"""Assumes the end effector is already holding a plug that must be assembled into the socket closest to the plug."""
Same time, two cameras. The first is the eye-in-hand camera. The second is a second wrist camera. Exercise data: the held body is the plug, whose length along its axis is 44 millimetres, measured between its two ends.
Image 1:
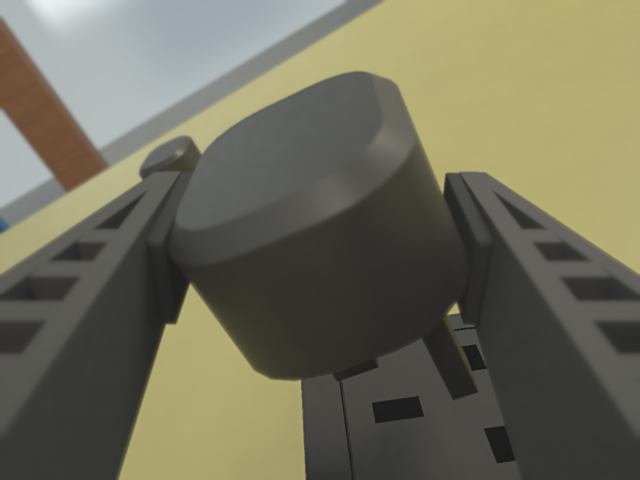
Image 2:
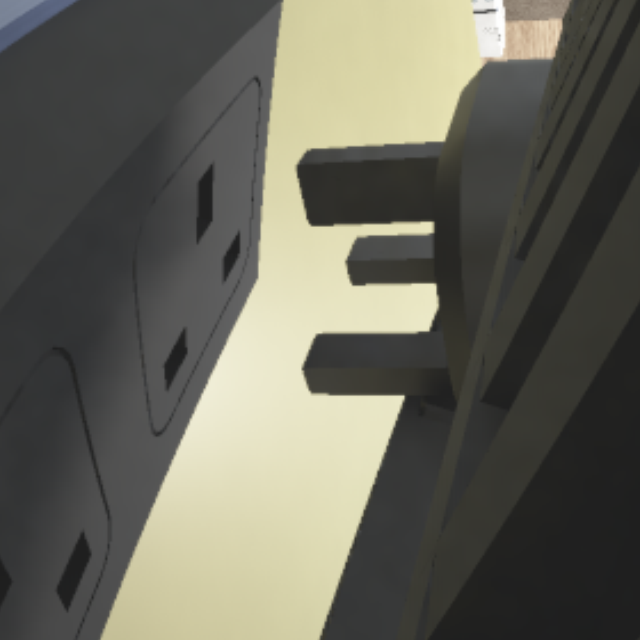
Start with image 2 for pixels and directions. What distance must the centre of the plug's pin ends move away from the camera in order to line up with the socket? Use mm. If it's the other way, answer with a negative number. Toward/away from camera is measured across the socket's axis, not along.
+6
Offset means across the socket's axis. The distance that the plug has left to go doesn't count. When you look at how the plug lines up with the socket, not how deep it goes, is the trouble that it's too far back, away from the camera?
No
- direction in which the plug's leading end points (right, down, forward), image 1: [0.43, 0.77, 0.47]
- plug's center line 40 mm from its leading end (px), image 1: (294, 165)
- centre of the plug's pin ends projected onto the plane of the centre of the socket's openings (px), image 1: (402, 415)
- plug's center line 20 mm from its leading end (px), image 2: (481, 237)
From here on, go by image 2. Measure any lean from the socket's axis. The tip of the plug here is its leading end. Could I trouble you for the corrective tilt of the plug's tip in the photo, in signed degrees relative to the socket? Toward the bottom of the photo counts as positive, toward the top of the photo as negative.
-14°
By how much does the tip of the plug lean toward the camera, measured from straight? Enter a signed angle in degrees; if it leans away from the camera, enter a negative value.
-11°
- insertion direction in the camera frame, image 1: [0.13, 0.85, 0.51]
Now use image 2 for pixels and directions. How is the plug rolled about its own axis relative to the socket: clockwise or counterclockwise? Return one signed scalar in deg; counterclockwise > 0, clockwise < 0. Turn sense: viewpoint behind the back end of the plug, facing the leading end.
-4
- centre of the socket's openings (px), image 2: (204, 250)
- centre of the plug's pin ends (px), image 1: (397, 354)
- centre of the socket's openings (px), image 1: (436, 403)
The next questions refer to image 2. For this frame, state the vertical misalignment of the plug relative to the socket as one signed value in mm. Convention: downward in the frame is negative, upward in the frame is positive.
+4 mm
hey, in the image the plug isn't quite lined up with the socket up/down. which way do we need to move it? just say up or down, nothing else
down
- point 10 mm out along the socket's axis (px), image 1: (434, 365)
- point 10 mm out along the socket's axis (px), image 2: (276, 268)
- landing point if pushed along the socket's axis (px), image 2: (199, 214)
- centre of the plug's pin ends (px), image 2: (317, 243)
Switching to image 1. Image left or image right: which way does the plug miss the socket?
Image left
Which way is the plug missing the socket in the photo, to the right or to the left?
It's missing it to the left.
